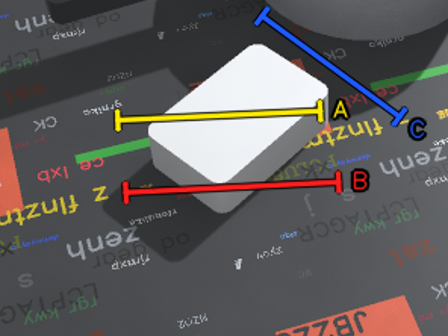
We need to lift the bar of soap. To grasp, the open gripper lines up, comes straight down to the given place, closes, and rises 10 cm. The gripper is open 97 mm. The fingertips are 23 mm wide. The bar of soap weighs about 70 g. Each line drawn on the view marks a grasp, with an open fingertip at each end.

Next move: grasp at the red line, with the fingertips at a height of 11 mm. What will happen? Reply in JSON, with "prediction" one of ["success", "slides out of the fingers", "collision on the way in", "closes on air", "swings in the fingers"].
{"prediction": "slides out of the fingers"}
